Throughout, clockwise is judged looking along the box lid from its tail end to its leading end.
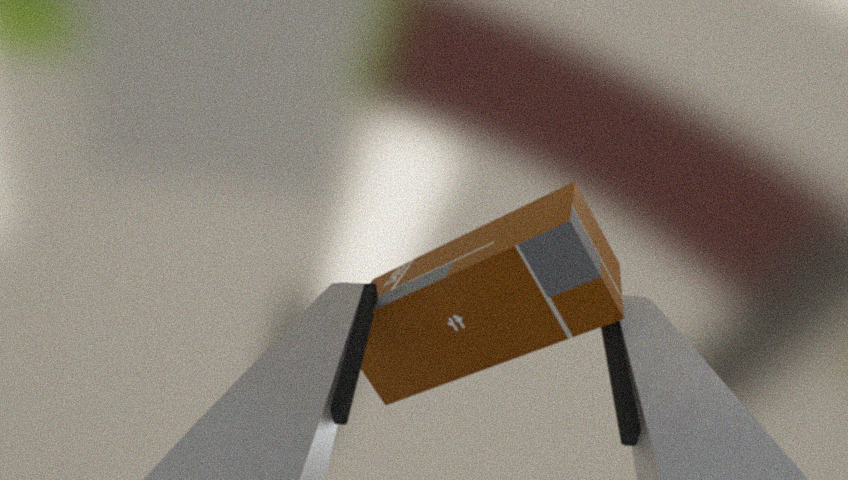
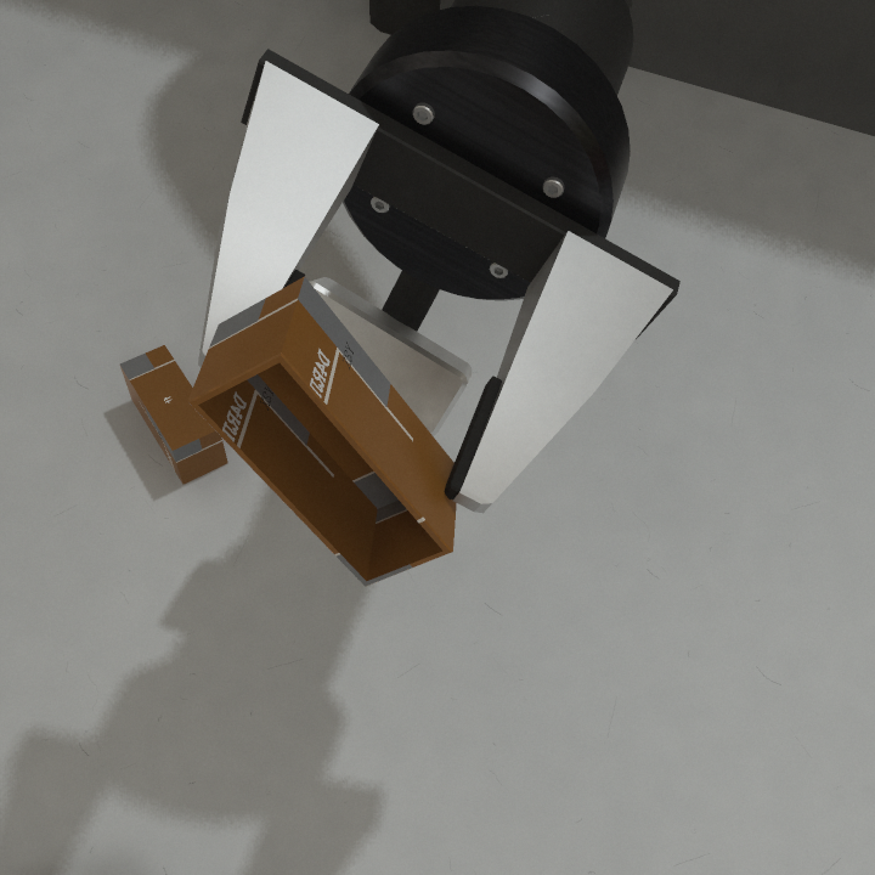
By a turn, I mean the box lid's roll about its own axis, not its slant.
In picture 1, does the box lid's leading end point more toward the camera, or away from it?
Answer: away
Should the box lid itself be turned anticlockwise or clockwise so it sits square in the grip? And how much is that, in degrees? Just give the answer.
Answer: 32° clockwise
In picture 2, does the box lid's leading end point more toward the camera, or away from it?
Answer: toward
